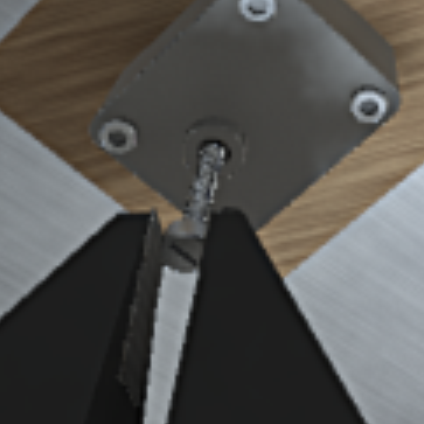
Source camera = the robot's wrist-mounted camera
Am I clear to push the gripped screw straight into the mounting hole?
Yes. It's lined up and straight, so slide it straight in.
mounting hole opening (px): (213,153)
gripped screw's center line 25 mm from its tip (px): (188,240)
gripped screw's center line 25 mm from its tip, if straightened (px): (187,239)
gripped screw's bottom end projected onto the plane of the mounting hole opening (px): (213,152)
